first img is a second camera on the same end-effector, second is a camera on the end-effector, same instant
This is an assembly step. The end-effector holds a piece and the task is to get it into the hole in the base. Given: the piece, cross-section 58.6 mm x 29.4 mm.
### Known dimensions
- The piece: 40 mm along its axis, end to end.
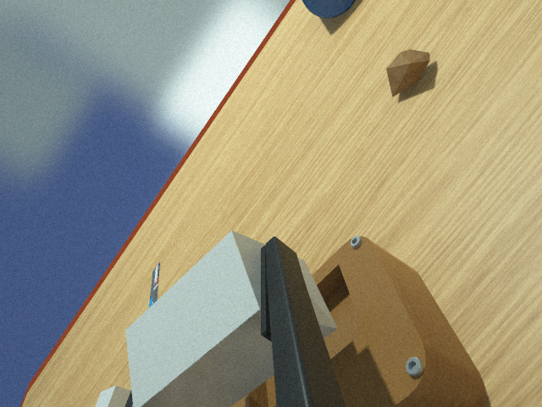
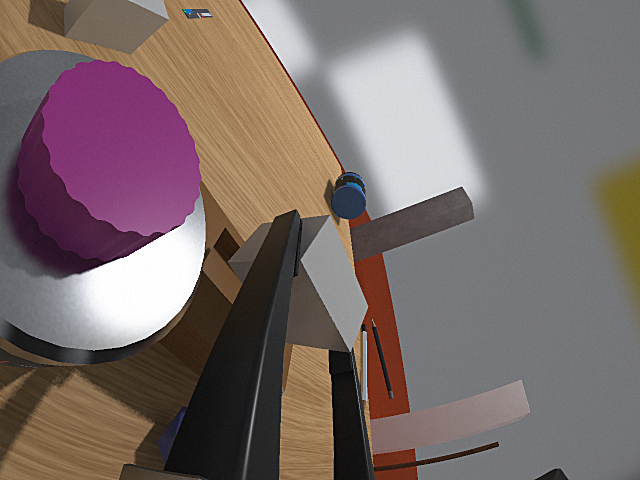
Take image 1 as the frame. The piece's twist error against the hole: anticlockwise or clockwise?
The twist error is clockwise.

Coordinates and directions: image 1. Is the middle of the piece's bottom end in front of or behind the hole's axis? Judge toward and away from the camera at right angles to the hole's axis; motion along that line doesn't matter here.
in front

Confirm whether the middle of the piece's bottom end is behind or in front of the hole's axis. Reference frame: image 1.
in front

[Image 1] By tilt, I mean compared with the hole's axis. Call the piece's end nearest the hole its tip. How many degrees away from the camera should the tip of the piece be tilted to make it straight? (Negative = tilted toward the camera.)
-18°

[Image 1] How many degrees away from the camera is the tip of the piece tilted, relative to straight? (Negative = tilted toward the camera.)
18°

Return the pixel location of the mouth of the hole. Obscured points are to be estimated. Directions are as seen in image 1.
(295, 343)

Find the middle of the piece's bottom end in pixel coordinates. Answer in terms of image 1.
(264, 336)

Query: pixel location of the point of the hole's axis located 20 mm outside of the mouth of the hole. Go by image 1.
(257, 325)

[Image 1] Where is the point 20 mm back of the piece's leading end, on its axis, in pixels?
(227, 329)

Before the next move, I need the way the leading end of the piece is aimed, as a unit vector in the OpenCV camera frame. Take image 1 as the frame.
[0.64, 0.35, 0.68]

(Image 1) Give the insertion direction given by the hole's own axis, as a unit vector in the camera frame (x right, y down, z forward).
[0.77, 0.49, 0.40]

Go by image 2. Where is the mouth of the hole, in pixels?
(248, 289)

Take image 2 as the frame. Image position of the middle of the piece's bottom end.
(272, 286)

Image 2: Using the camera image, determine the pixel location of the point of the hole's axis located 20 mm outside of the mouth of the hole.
(279, 279)

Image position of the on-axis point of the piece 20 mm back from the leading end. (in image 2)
(304, 287)

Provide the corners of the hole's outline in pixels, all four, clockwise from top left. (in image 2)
(225, 227), (284, 304), (274, 348), (200, 267)

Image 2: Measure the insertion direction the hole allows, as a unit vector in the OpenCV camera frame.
[-0.89, 0.34, 0.32]

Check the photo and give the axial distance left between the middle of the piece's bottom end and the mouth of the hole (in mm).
17

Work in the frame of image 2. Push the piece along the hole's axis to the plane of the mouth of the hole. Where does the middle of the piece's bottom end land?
(247, 294)

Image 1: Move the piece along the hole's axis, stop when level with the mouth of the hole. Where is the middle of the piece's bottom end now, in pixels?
(297, 351)
